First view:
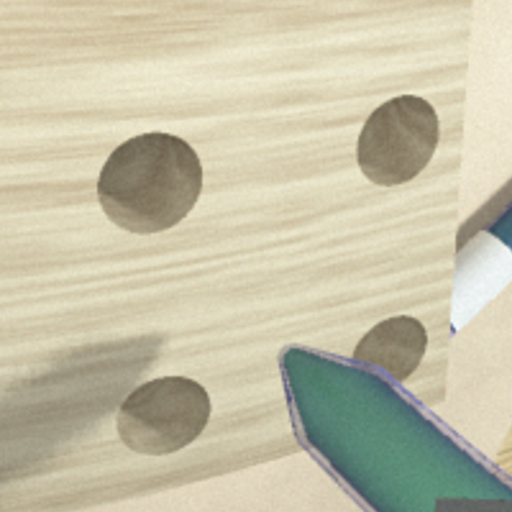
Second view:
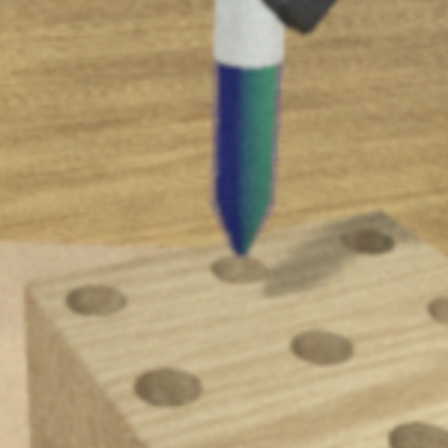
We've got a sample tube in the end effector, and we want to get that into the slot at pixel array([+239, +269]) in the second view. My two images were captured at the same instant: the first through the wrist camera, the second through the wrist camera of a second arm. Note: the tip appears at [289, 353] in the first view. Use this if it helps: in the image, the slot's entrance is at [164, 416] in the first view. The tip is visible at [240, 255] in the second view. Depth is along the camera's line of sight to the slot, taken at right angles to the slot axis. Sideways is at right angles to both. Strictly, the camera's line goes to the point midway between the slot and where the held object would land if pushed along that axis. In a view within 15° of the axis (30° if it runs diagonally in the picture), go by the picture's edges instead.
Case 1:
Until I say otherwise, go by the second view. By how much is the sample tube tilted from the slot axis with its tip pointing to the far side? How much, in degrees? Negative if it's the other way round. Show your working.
If it were straight, the sample tube would be seen about 61° from end-on
It's seen about 63° from end-on
Its rear end leans 63 - 61 = 2° to the far side, so its tip points to the near side
=> -2
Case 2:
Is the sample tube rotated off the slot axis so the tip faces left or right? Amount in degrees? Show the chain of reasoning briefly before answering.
Tip at [240, 255]
50 mm back along its center line: [248, 42]
If it were straight, that would be at [255, 45]
The difference has a component of 6.7 px left
At about 4.77 px/mm, that's 6.7 / 4.77 = 1.4 mm
Its rear end leans asin(1.4 / 50) = 2° that way, so its tip points right
=> 2 degrees right
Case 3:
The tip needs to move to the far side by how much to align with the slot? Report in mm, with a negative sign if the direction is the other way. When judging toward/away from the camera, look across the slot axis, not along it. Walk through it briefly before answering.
The second view: tip at [240, 255], slot at [239, 269]
The first view: tip at [289, 353], slot at [164, 416]
Let g be the gap along the axis, d the offset away from the second view's camera, and s the offset to the right in the second view
s ≈ -0.1 mm
In the second view it looks 3.3 mm out along the axis: 0.87 g + 0.49 d = 3.3
In the first view it looks 18.6 mm across the axis (right is positive): -0.82 d - 0.57 s = 18.6
Solving: g = 16.5 mm, d = -22.6 mm
=> 22.6
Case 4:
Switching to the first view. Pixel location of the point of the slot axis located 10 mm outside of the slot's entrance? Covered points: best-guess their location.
[194, 456]
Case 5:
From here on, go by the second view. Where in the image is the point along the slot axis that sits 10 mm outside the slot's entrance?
[242, 234]
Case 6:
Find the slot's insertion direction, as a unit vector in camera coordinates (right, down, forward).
[-0.06, 0.84, 0.53]
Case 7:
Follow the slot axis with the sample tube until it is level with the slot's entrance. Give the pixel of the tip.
[236, 315]
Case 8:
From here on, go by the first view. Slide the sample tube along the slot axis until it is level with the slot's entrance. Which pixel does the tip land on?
[231, 295]
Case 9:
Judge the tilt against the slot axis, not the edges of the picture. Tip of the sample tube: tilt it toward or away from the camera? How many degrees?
Away, 2°
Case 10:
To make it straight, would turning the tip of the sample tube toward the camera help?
No
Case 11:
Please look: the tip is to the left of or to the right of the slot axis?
Right
